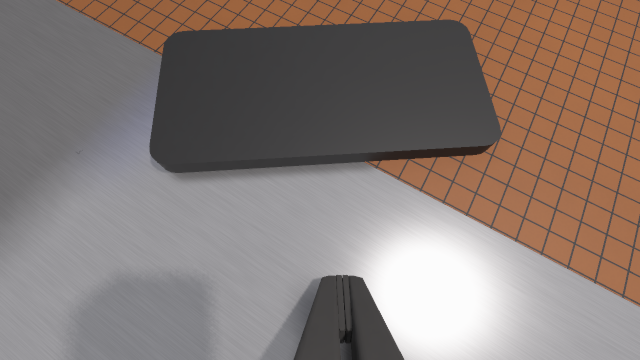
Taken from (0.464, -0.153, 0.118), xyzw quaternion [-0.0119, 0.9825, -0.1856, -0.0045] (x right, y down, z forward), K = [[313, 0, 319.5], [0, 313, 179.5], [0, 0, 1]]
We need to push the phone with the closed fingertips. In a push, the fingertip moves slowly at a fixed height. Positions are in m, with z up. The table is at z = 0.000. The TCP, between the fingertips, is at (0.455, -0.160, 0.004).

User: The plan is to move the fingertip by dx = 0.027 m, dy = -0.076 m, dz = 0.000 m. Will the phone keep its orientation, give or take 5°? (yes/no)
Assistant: no
